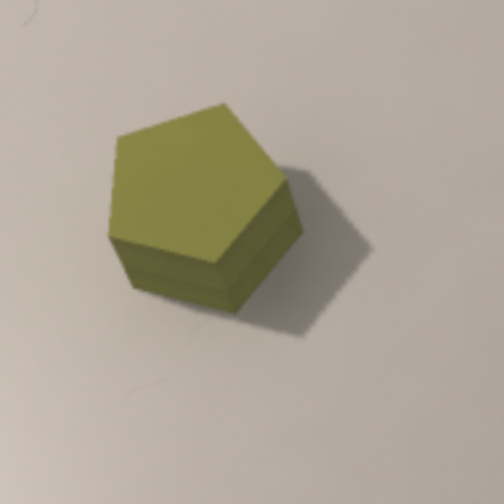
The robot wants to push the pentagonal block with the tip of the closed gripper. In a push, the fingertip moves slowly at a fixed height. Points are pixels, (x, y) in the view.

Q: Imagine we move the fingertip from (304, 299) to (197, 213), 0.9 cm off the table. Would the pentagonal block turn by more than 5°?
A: No
